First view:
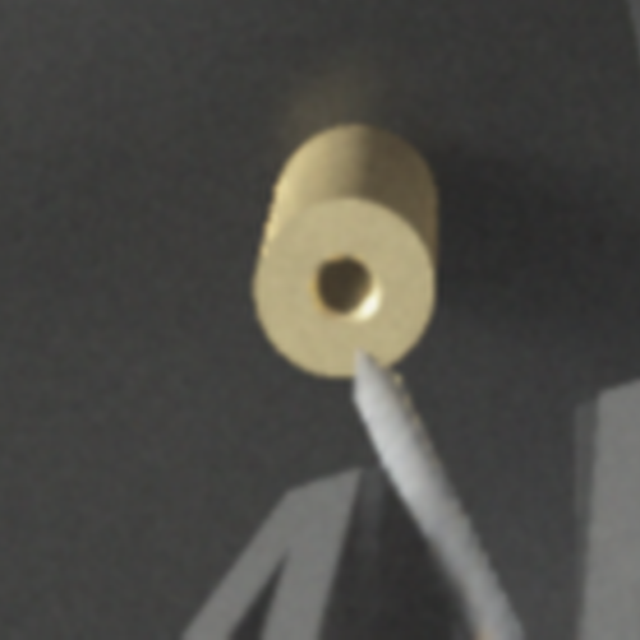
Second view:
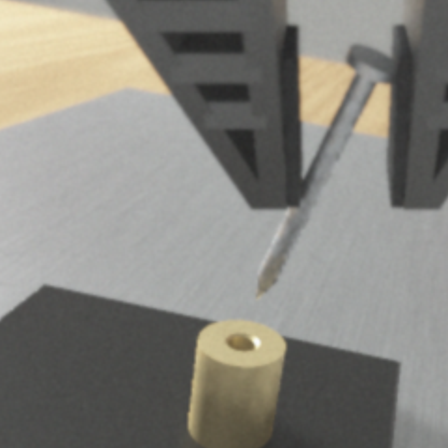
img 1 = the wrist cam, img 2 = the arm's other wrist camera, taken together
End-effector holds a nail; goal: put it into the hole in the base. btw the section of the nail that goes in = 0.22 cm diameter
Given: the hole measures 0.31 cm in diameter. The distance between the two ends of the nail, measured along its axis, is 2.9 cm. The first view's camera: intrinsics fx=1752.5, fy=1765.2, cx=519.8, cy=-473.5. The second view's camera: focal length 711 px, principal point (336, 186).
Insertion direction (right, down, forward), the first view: [-0.03, -0.02, 1.00]
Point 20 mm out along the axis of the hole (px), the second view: (266, 165)
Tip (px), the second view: (256, 298)
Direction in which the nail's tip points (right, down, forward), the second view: [-0.40, 0.77, 0.49]
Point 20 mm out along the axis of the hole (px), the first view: (312, 508)
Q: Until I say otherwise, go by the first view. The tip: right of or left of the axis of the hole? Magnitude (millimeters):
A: Right, 1.2 mm
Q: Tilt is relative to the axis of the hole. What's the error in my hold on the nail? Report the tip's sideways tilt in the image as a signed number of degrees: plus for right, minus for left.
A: -19°
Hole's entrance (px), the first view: (344, 288)
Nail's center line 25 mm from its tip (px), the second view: (356, 97)
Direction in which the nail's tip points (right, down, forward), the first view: [-0.35, -0.14, 0.93]
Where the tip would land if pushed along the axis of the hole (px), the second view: (249, 347)
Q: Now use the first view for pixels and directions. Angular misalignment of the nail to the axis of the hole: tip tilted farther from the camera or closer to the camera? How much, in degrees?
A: Closer, 5°
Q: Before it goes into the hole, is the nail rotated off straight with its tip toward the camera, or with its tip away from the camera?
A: It's rotated with its tip toward the camera.
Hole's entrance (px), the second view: (242, 342)
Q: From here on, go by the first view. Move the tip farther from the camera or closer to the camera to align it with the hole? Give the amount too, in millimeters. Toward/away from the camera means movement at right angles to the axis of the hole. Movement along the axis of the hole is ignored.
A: Closer, 0.3 mm
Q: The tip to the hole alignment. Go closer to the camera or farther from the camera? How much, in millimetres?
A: Closer, 0.3 mm
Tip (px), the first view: (360, 351)
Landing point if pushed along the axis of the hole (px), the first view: (367, 297)
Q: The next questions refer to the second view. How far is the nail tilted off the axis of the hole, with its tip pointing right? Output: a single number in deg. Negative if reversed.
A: -14
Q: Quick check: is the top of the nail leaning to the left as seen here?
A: No.
